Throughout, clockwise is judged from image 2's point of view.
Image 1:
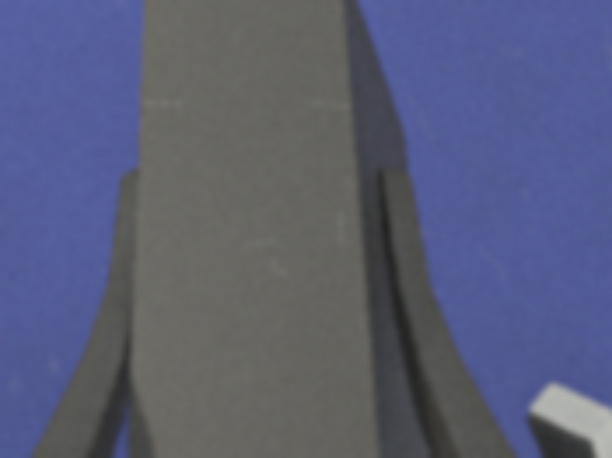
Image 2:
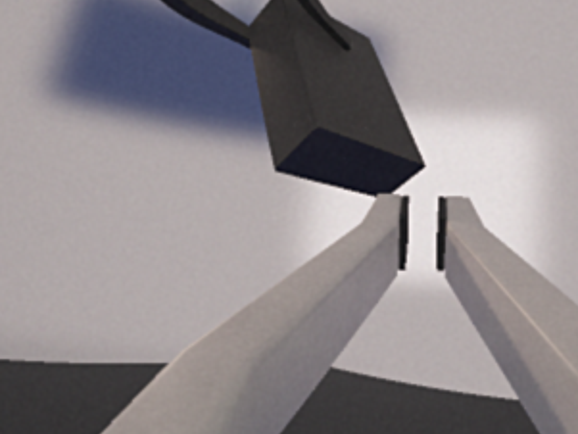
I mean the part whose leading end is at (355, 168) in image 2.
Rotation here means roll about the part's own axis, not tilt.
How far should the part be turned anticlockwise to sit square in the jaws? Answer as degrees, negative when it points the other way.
1.2
